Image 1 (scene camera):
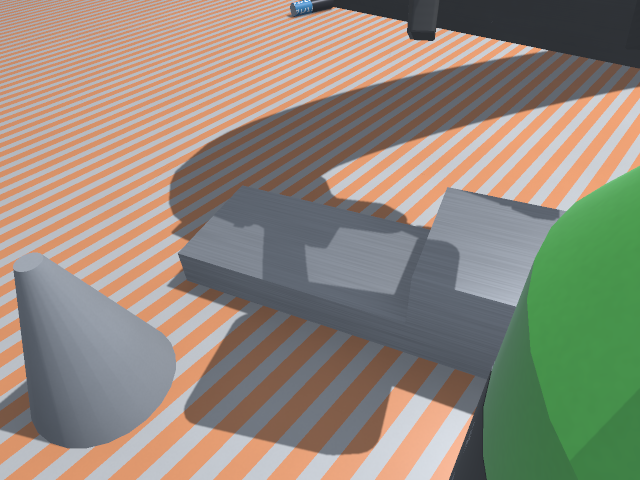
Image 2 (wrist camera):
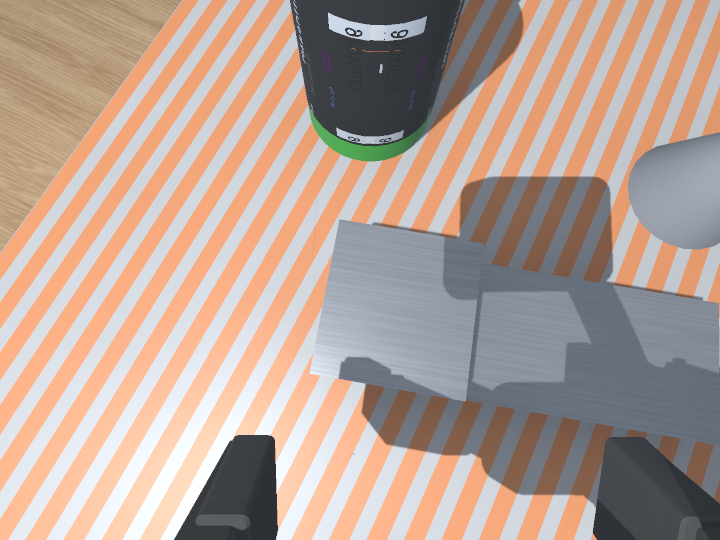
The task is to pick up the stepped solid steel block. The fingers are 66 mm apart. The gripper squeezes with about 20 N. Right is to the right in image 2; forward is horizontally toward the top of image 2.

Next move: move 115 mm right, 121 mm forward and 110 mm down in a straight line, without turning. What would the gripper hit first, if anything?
The stepped solid steel block
